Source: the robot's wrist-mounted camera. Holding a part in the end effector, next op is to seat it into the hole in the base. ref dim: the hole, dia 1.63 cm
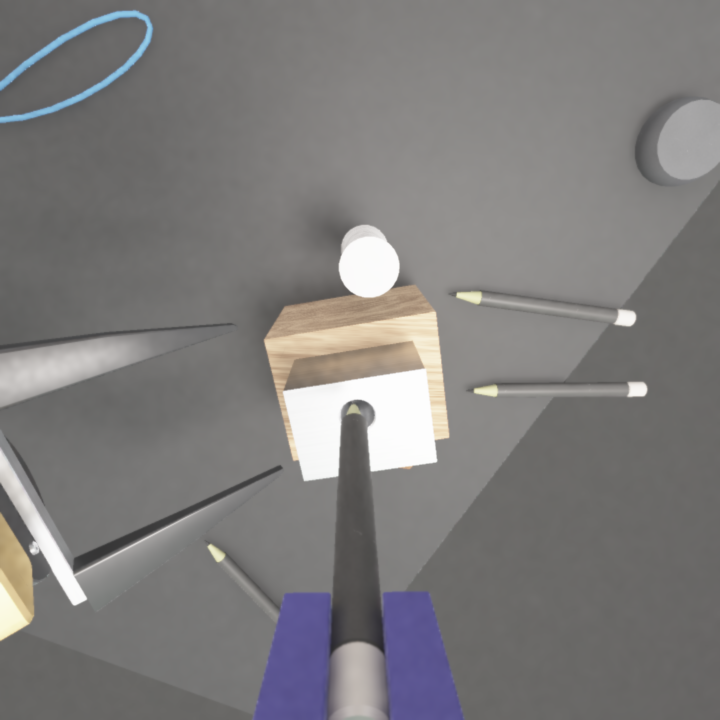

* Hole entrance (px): (357, 416)
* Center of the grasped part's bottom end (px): (353, 402)
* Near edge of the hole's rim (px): (357, 400)
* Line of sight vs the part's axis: 24°
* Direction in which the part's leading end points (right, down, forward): [0.00, -0.34, 0.94]
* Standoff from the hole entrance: 11.9 mm
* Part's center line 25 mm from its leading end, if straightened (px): (353, 429)
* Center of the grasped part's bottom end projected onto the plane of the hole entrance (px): (353, 391)
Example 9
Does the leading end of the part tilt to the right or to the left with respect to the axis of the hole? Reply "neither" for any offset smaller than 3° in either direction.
neither
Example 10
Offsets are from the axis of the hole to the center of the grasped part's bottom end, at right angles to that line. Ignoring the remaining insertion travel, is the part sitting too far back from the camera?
No.
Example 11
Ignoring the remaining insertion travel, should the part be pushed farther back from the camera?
Yes.
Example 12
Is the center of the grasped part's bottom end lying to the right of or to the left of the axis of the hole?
Left
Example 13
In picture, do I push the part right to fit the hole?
Yes
